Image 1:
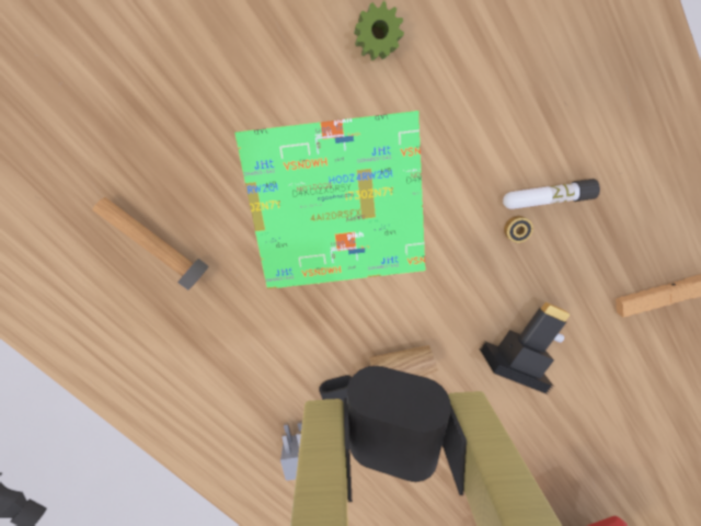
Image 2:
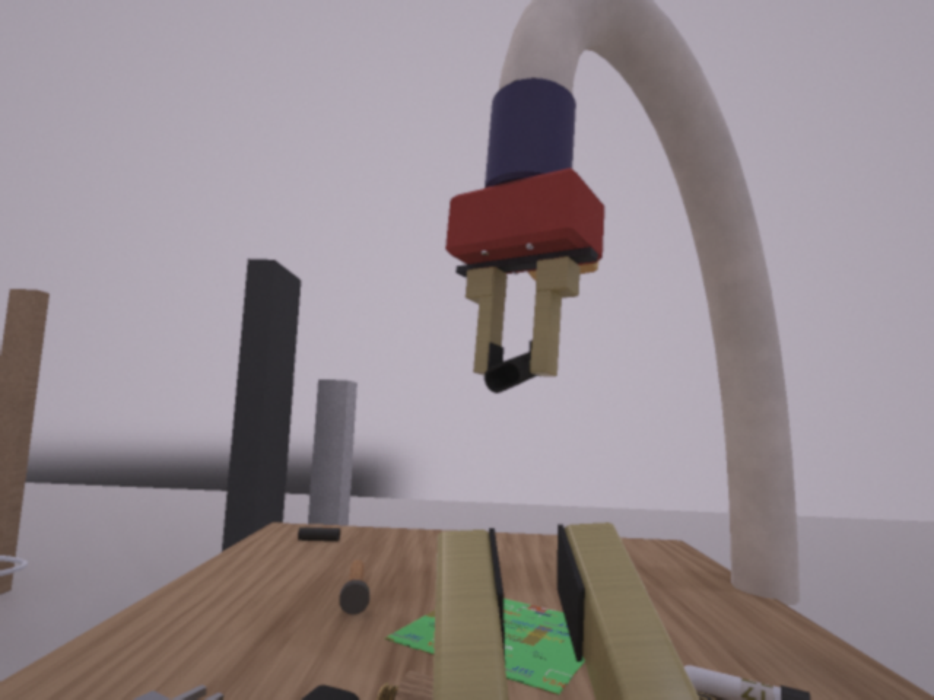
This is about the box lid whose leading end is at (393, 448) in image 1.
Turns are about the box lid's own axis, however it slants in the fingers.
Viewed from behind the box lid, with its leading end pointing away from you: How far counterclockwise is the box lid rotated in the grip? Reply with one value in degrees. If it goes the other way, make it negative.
-21
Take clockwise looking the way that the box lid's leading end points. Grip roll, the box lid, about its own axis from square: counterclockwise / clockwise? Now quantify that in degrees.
clockwise, 21 degrees
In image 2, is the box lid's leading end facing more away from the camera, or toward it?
toward
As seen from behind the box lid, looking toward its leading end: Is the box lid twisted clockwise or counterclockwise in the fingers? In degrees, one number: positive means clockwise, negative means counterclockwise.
21
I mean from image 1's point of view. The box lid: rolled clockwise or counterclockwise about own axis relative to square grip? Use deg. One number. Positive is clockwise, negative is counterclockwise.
21
